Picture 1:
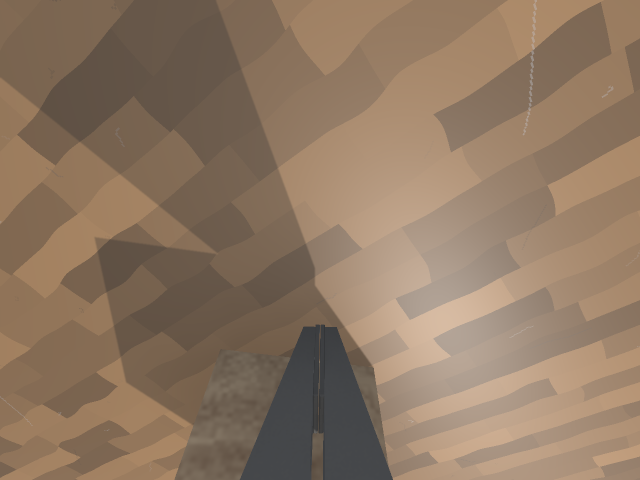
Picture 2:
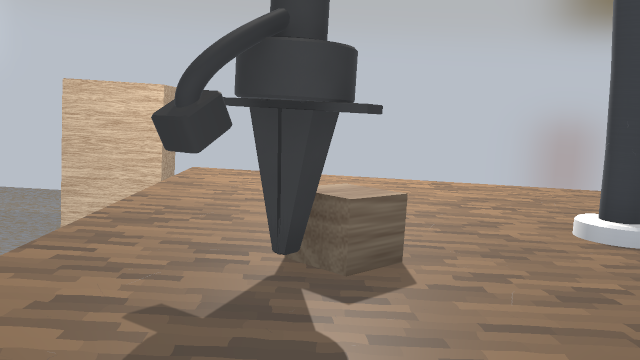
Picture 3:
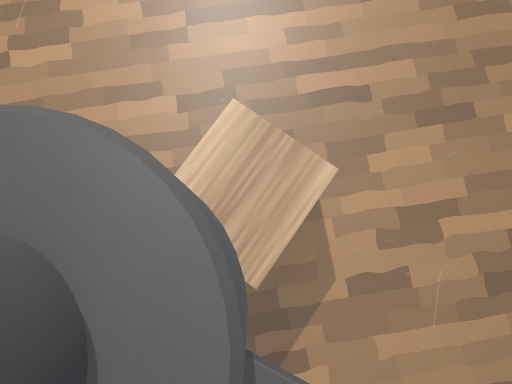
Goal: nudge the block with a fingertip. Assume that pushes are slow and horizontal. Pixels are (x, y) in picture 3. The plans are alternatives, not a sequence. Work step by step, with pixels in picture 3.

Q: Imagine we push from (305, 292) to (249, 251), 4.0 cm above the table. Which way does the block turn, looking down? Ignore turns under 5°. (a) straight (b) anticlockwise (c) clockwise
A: Center of mass: (245, 197)
Looking along the push, its line passes 2.3 cm left of the center of mass.
Pushing on the left turns it clockwise.
Answer: c

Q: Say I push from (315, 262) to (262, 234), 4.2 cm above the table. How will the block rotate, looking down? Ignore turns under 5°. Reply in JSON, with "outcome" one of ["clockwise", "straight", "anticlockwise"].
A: Center of mass: (245, 197)
Looking along the push, its line passes 1.5 cm left of the center of mass.
Pushing on the left turns it clockwise.
Answer: {"outcome": "clockwise"}

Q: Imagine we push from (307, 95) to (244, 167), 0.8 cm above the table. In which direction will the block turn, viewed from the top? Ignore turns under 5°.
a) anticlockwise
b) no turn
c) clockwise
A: Center of mass: (245, 197)
Looking along the push, its line passes 1.6 cm right of the center of mass.
Pushing on the right turns it counterclockwise.
Answer: a

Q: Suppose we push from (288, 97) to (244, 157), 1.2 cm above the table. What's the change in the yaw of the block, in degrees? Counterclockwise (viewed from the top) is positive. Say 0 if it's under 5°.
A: Center of mass: (245, 197)
Looking along the push, its line passes 1.7 cm right of the center of mass.
Pushing on the right turns it counterclockwise.
Answer: 12

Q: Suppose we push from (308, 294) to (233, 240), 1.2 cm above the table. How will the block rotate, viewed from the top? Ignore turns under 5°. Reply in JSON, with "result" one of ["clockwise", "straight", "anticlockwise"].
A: Center of mass: (245, 197)
Looking along the push, its line passes 2.4 cm left of the center of mass.
Pushing on the left turns it clockwise.
Answer: {"result": "clockwise"}
